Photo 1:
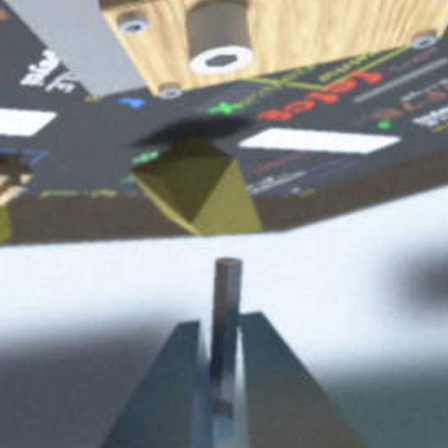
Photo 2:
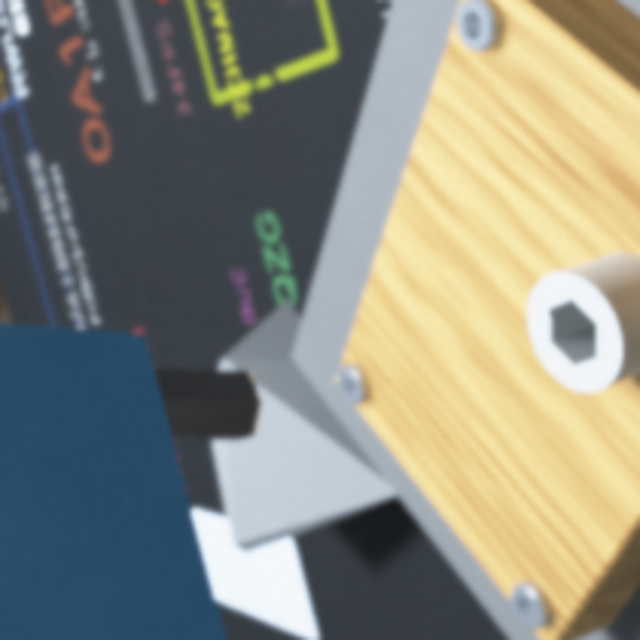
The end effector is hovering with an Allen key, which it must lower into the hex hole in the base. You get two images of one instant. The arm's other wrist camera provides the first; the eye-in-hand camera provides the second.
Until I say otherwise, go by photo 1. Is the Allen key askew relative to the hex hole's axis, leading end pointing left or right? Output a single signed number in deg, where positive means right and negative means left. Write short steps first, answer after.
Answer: Leading end at [229, 259]
30 mm back along its center line: [222, 381]
If it were straight, that would be at [247, 387]
The difference has a component of 25.3 px left
At about 4.18 px/mm, that's 25.3 / 4.18 = 6.1 mm
Its tail end leans asin(6.1 / 30) = 12° that way, so its leading end points right
Answer: 12
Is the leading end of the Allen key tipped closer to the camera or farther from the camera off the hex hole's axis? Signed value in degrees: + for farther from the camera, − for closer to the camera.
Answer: -14
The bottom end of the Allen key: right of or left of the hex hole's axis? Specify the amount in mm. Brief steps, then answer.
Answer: Leading end at [229, 259], hex hole at [221, 60]
Gap along the axis ≈ 43.5 mm
Pushed straight in, it lands at [201, 68]
Its miss has a component of 20.7 px left
Scale that way ≈ 4.46 px/mm
Offset = 20.7 / 4.46 = 4.6 mm
Answer: 4.6 mm left
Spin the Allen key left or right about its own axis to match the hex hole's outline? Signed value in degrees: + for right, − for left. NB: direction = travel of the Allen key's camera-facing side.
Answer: -3
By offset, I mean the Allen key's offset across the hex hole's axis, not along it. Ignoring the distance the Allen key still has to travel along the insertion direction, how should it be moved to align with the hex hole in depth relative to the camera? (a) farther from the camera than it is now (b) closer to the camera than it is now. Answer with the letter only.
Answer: b
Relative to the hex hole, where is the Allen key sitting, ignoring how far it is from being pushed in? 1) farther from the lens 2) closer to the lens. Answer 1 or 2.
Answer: 1
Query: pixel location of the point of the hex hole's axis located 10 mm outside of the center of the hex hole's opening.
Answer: [228, 106]
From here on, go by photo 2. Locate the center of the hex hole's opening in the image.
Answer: [572, 332]
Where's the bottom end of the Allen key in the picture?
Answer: [246, 406]
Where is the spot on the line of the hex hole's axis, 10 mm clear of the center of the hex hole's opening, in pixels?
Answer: [504, 357]
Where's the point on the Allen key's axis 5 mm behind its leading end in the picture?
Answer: [202, 405]
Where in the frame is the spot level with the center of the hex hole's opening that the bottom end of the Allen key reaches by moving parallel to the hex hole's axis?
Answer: [575, 291]
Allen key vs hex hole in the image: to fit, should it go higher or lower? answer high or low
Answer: low
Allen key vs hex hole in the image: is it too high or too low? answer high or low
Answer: high
